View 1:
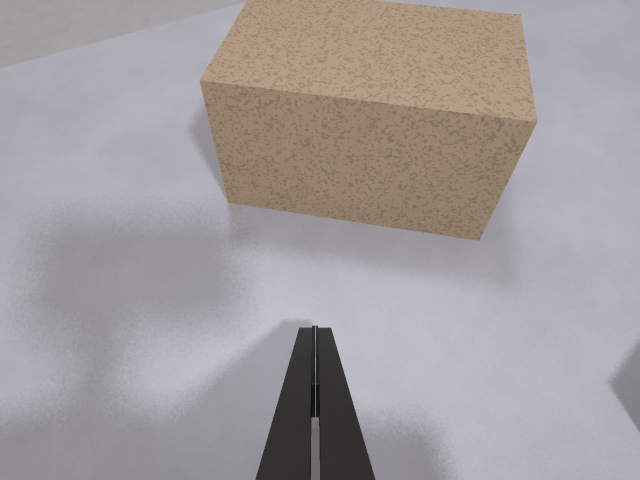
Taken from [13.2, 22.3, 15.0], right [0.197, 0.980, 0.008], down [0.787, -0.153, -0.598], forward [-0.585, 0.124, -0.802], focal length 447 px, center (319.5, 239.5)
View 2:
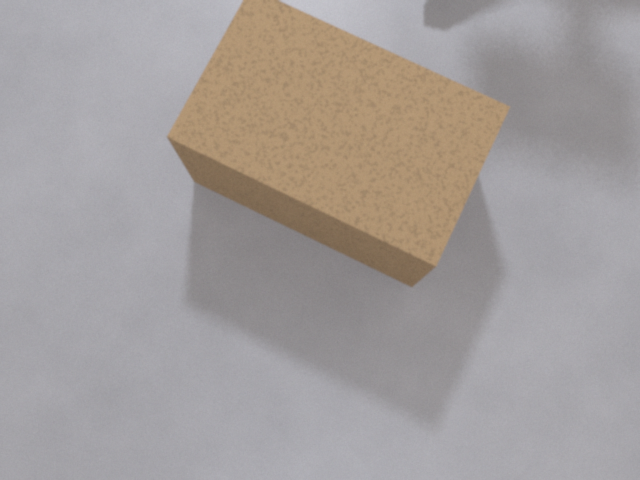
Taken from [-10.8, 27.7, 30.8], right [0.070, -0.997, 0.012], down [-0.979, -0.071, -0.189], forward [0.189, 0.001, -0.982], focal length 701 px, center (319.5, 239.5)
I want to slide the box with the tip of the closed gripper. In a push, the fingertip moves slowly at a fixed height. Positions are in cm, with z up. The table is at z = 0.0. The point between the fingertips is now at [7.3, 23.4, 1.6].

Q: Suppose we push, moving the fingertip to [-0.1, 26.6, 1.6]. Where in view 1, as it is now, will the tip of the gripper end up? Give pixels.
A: [356, 166]

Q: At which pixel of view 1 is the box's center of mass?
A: [366, 114]

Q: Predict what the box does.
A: It slides along with almost no turn.
